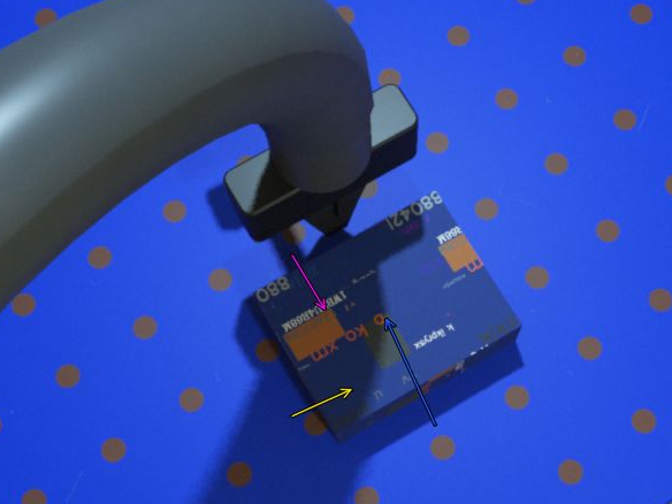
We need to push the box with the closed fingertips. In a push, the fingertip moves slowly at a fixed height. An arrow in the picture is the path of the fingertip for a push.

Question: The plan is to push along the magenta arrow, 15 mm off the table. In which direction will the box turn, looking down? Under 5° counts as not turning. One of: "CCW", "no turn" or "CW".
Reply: CCW
